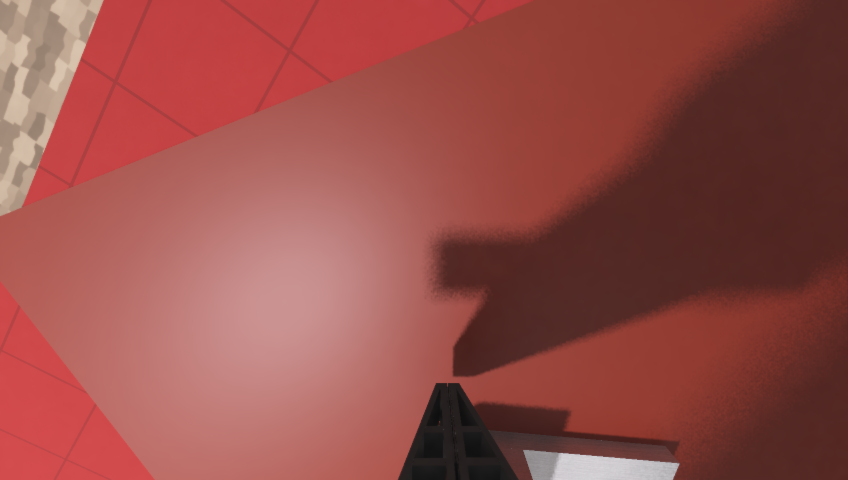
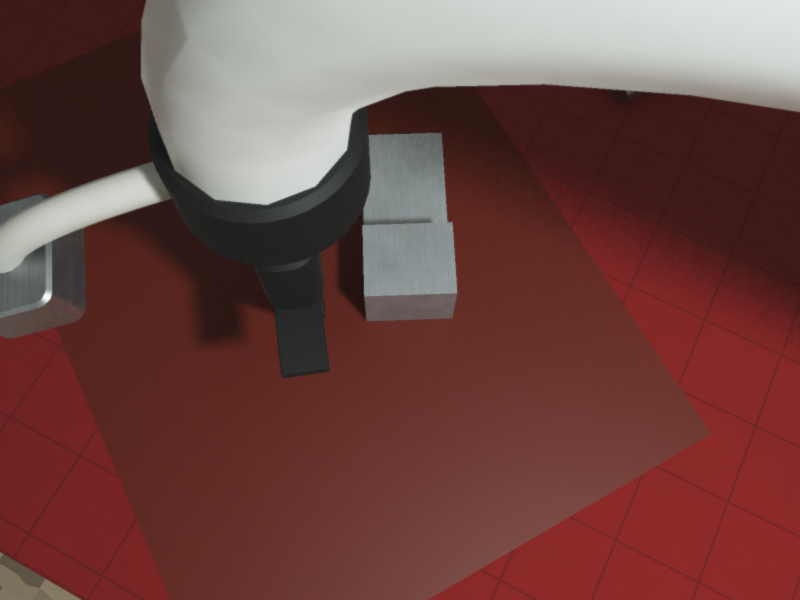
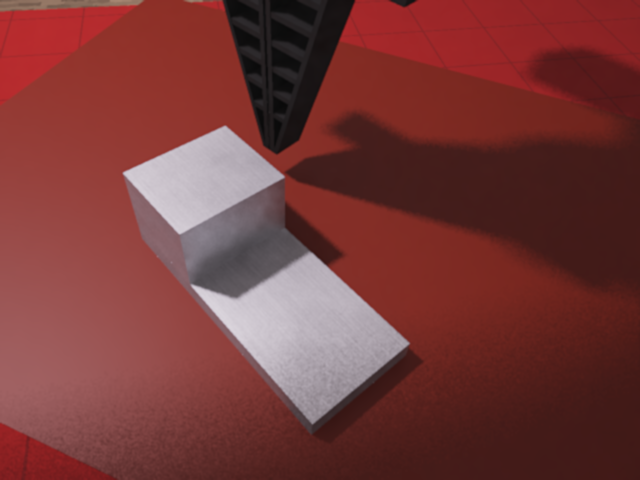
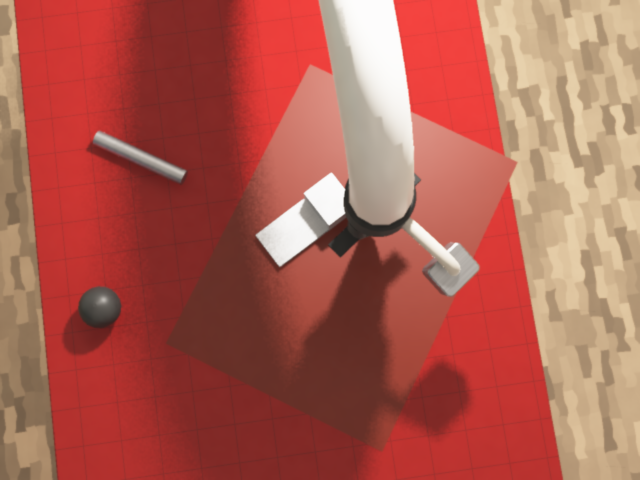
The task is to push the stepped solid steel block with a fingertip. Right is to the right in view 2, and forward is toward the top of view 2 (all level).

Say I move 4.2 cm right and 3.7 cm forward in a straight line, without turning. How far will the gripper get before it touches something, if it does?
About 2.7 cm
